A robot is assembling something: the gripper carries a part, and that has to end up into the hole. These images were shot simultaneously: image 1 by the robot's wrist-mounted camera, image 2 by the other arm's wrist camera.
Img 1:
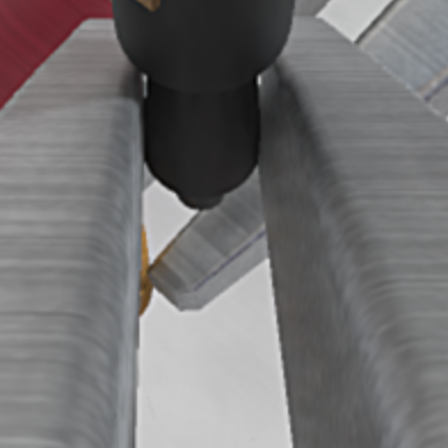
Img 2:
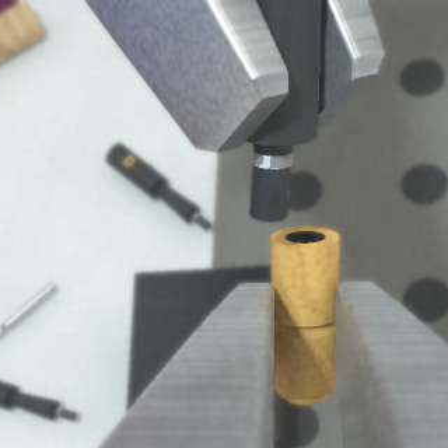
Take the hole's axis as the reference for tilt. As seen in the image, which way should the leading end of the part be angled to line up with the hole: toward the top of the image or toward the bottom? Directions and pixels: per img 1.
top
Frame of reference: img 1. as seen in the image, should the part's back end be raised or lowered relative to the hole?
it should be lowered.
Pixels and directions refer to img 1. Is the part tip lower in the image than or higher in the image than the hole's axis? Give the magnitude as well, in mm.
Higher, 3.2 mm
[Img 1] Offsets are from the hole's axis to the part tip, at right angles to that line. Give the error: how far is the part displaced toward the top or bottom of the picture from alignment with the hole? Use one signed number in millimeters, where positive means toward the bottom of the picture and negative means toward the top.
-3.2 mm
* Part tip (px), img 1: (200, 188)
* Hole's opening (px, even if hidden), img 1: (98, 239)
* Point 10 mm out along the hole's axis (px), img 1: (91, 213)
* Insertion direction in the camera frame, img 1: [0.14, 0.28, 0.95]
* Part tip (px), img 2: (268, 215)
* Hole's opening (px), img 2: (305, 237)
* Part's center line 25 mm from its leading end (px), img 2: (282, 3)
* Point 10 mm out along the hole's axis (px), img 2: (305, 164)
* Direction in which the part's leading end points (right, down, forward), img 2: [-0.01, 0.86, 0.50]
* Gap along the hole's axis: 5.9 mm
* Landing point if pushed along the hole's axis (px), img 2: (268, 259)
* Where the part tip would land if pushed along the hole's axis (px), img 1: (200, 204)
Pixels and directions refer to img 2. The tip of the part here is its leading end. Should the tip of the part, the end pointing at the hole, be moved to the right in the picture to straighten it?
Yes
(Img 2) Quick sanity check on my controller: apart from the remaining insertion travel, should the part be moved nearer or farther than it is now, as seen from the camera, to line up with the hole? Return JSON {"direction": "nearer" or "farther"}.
{"direction": "farther"}
